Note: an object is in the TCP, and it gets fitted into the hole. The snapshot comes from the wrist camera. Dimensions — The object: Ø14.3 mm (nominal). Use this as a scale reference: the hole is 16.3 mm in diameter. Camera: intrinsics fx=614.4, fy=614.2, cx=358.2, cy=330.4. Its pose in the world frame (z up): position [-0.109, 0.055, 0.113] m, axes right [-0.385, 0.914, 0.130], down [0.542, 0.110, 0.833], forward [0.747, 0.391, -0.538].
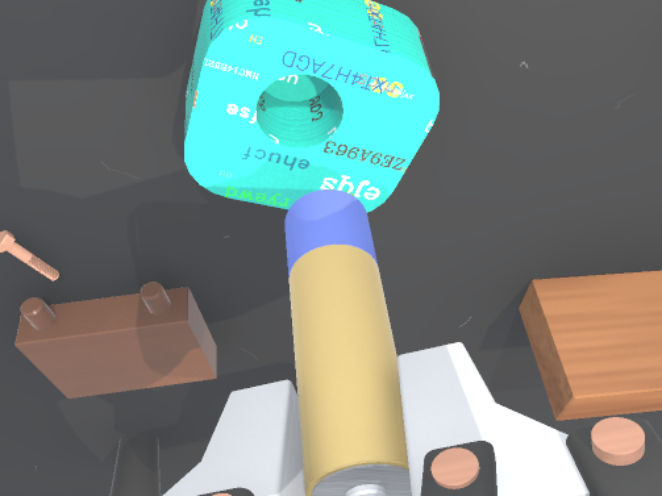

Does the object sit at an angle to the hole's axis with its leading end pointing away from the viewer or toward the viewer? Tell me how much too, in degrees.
away, 7°
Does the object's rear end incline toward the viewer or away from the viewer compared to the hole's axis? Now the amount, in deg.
toward, 7°
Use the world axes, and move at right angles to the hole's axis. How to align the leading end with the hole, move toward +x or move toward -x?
-x
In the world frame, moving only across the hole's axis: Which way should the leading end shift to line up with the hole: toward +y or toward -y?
-y
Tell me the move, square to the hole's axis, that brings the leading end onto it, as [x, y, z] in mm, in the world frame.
[-3.3, -3.9, 0.0]
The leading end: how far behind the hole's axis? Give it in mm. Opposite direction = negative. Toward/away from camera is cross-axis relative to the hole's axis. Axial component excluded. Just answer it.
+4.6
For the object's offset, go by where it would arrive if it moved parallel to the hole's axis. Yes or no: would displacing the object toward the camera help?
Yes
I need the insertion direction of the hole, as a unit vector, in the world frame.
[0.00, 0.00, -1.00]
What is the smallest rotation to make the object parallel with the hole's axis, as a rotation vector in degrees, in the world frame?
[-3, 6, 0]
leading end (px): (326, 221)
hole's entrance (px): (299, 113)
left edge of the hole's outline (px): (256, 118)
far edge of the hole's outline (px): (304, 147)
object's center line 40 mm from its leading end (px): (354, 420)
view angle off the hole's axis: 37°
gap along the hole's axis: 23.4 mm
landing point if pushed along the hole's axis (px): (314, 132)
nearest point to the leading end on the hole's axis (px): (311, 204)
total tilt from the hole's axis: 7°
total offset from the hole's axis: 5.1 mm
